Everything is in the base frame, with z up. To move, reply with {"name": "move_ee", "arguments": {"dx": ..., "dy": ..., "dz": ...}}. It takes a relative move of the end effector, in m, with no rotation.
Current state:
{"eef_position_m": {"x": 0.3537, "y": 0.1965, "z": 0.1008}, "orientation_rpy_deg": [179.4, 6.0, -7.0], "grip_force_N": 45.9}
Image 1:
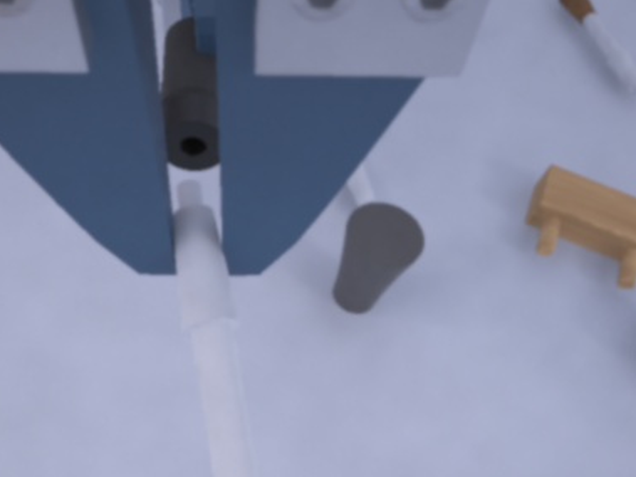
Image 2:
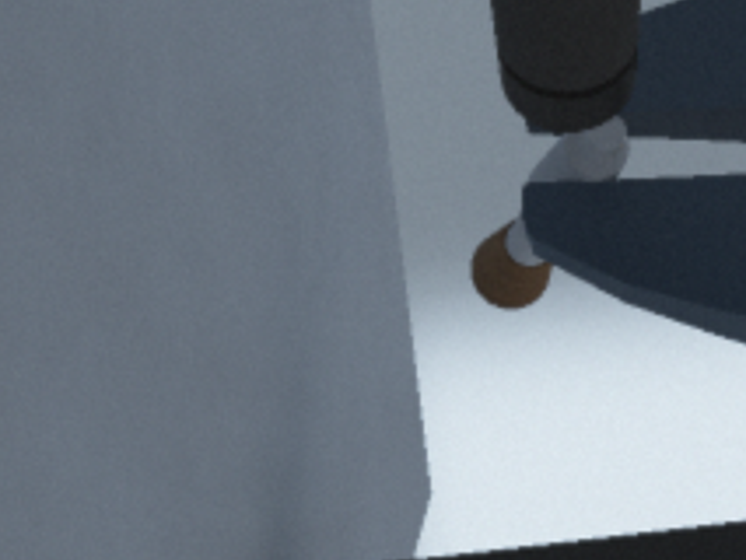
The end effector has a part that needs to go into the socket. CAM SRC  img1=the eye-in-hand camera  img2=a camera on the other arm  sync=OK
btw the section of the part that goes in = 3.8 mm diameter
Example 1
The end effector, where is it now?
{"x": 0.3537, "y": 0.1965, "z": 0.1008}

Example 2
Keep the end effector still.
{"name": "move_ee", "arguments": {"dx": 0.0000, "dy": 0.0000, "dz": 0.0000}}
